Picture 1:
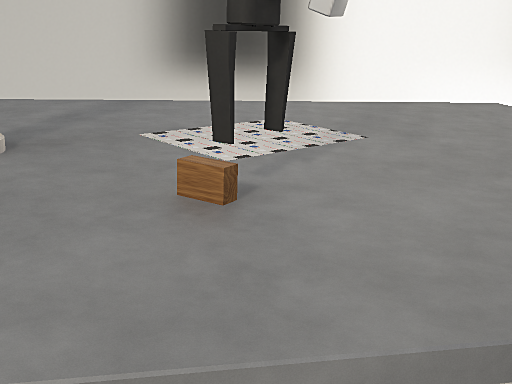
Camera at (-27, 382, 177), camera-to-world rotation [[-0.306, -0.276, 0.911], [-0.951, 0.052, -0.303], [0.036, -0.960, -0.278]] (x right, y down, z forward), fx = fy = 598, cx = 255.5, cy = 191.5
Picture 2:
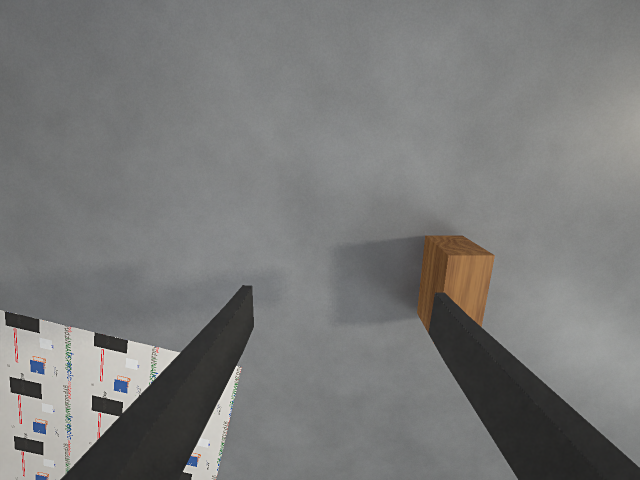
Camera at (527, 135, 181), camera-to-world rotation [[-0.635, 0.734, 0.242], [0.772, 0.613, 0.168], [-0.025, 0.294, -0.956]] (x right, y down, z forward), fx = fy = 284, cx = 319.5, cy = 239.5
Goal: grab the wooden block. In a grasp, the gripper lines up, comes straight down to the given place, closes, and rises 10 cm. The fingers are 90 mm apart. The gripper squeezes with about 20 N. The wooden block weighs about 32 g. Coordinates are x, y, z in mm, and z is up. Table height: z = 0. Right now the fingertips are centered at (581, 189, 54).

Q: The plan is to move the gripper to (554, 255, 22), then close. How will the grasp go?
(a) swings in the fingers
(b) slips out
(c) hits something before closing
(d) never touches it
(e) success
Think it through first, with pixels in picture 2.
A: Open fingertips: (375, 310) and (519, 316)
Their height above the table: 22 mm
Way in: clear.
The fingers overlap it by 16 mm from their tips.
Width at the pads: 23 mm
Once gripped, the pads press on it head-on.
Weight: about 32 g
Center of mass: (450, 288), 15 mm horizontally from the middle of where it's gripped
The pads can hold that.
Answer: e
